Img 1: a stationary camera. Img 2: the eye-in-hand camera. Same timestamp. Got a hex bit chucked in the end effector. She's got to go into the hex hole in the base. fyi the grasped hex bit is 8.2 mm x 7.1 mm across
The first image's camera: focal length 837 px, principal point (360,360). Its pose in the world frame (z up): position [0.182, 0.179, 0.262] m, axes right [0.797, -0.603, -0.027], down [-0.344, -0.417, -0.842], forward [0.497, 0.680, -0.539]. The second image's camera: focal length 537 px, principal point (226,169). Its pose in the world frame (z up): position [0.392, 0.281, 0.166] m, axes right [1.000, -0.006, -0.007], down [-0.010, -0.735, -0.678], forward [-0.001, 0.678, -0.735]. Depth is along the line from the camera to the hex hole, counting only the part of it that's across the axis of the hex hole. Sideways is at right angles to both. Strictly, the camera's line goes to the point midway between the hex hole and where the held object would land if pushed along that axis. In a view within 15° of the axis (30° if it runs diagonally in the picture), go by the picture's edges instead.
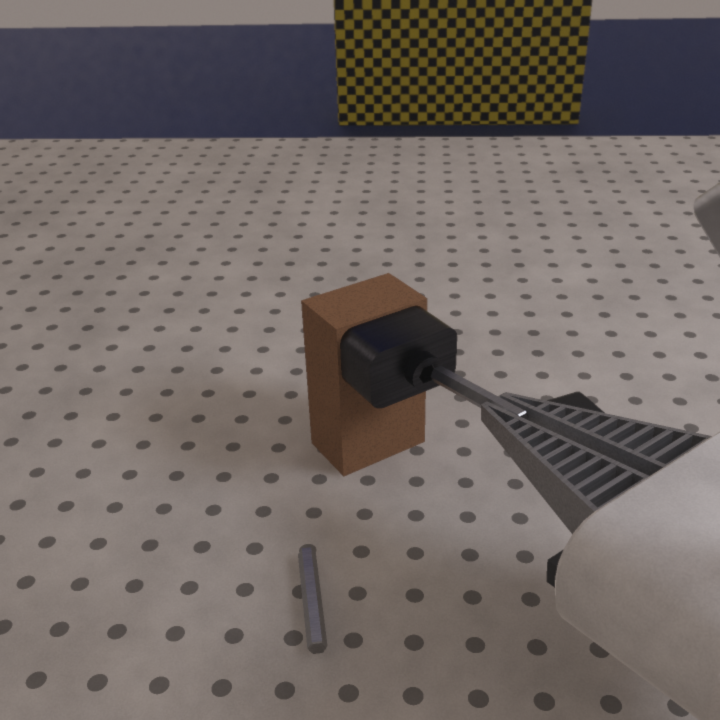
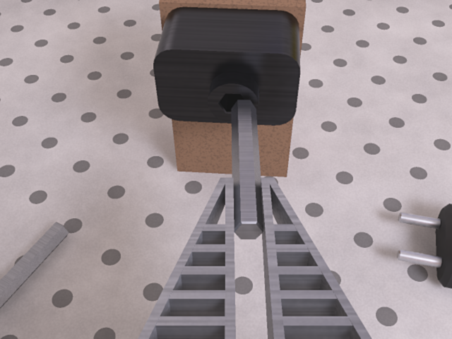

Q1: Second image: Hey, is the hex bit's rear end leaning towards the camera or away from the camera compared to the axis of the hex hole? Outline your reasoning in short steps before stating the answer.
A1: If it were straight, the hex bit would be seen about 41° from end-on
It's seen about 36° from end-on
Its rear end leans 41 - 36 = 5° towards the camera, so its tip points away from the camera
Final answer: towards
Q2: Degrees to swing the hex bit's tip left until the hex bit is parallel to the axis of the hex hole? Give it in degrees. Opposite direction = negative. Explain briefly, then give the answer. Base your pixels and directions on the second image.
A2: Tip at (243,108)
50 mm back along its center line: (248,221)
If it were straight, that would be at (233,230)
The difference has a component of 14.0 px right
At about 3.78 px/mm, that's 14.0 / 3.78 = 3.7 mm
Its rear end leans asin(3.7 / 50) = 4° that way, so its tip points left
Final answer: -4
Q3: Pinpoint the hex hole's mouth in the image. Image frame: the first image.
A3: (427,374)
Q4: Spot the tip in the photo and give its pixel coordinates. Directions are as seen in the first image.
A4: (436,373)
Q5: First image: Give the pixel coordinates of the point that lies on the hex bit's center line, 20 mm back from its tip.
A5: (466,389)
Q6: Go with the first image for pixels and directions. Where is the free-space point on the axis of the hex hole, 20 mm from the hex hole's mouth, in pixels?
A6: (454,394)
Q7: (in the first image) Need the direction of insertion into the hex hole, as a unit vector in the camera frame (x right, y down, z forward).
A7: [-0.53, -0.44, 0.72]
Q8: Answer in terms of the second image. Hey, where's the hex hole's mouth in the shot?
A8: (233,103)
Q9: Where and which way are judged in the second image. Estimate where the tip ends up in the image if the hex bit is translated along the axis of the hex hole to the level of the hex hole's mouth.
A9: (243,104)
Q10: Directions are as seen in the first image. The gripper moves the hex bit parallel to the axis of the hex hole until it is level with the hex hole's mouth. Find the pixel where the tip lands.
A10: (434,371)
